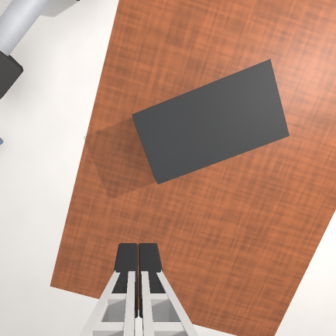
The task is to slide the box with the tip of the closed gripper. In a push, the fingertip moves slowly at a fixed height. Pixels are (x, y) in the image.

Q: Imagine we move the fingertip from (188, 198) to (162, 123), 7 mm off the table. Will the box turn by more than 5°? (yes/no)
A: yes
